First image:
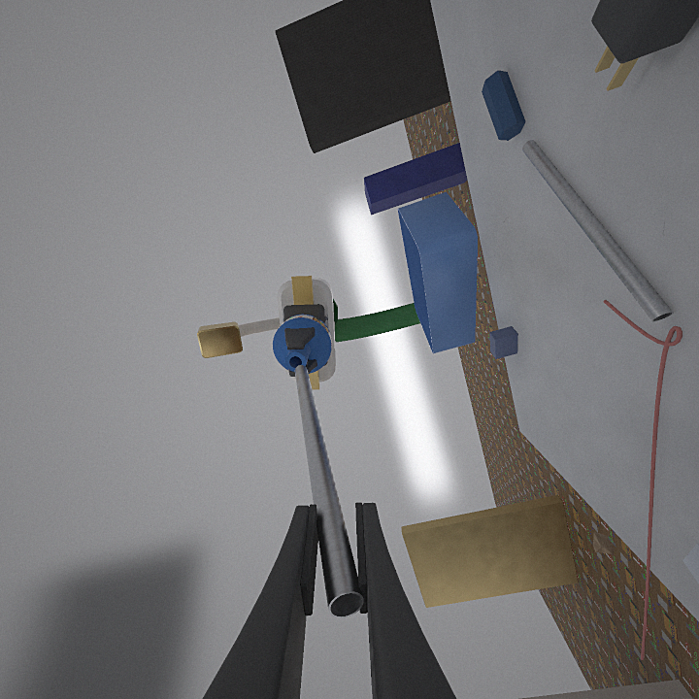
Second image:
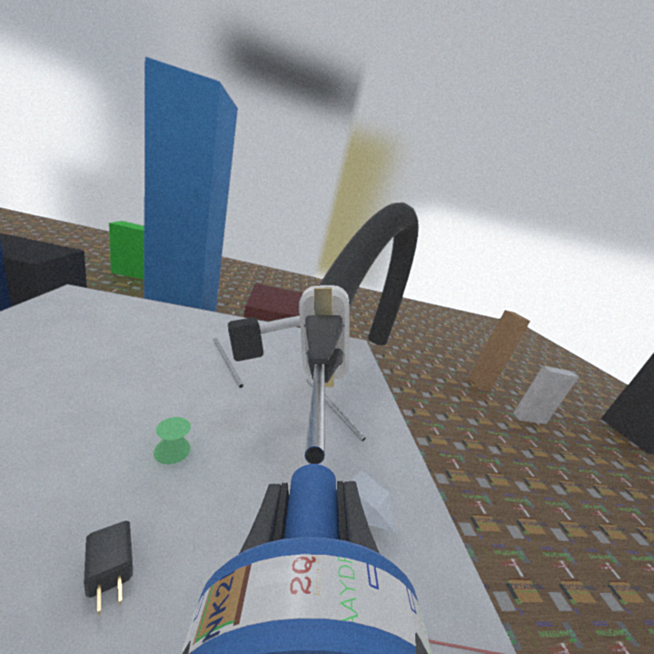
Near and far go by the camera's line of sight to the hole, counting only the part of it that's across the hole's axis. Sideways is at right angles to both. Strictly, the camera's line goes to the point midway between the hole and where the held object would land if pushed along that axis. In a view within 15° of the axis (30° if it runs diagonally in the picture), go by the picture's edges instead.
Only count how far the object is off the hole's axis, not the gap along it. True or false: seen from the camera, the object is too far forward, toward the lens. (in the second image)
False
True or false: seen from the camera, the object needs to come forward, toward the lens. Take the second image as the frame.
True
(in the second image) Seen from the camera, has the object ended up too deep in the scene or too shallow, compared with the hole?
Too deep
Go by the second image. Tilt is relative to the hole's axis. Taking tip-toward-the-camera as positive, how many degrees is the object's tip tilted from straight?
12 degrees
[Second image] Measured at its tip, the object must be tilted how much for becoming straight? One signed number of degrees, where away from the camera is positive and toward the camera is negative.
+12°
